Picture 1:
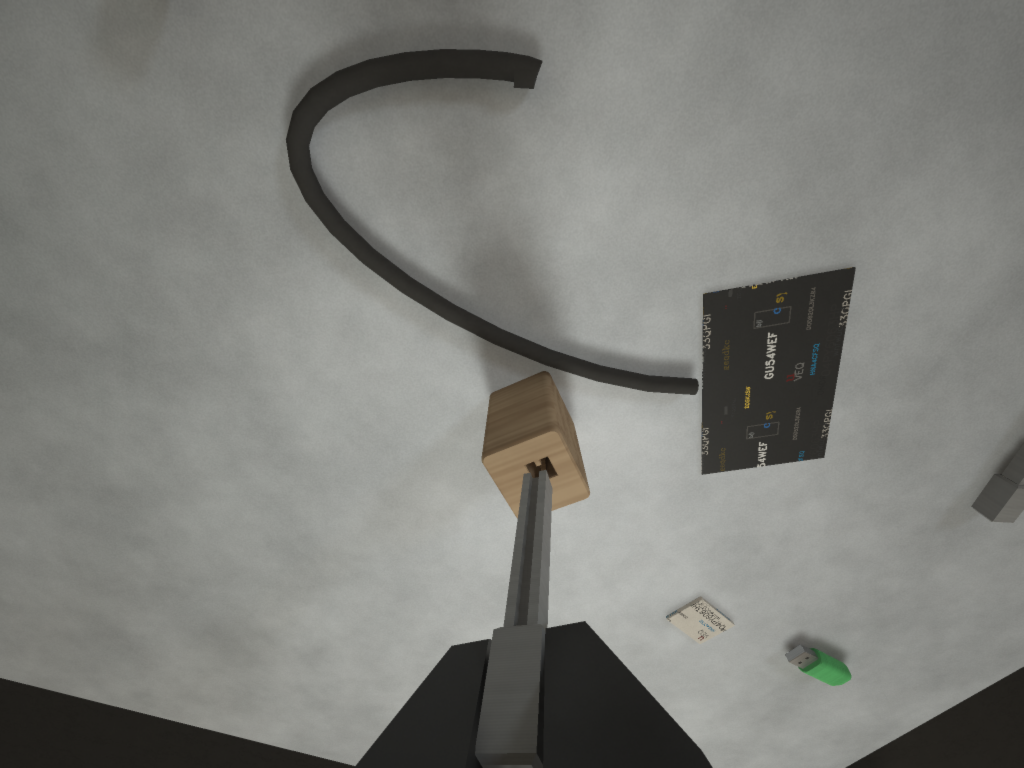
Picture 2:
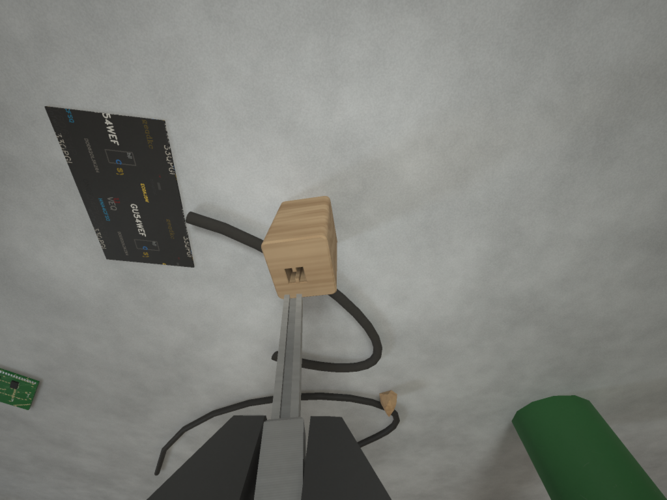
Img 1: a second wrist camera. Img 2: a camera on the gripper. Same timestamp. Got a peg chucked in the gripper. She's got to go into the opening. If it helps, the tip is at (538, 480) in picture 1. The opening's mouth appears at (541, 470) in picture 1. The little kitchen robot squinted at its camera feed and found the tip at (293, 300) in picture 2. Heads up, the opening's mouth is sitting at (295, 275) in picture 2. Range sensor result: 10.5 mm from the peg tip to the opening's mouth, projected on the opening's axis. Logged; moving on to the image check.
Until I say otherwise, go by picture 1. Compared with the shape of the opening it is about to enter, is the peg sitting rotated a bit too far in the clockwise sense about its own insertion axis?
Yes
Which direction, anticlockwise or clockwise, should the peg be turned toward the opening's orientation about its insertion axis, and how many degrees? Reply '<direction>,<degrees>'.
anticlockwise,8
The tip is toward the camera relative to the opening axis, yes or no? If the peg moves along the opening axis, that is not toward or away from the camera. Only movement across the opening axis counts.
yes
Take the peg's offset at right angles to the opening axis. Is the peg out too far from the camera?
No
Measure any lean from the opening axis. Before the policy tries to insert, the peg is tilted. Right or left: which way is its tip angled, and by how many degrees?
Right, 6 degrees
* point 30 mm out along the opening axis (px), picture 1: (547, 541)
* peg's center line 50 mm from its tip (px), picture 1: (524, 650)
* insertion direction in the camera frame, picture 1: [0.01, -0.43, 0.90]
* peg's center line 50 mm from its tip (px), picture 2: (285, 435)
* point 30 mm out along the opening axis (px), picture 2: (283, 329)
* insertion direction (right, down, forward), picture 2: [0.01, -0.52, 0.85]
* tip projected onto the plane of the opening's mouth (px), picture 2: (297, 284)
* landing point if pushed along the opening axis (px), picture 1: (536, 459)
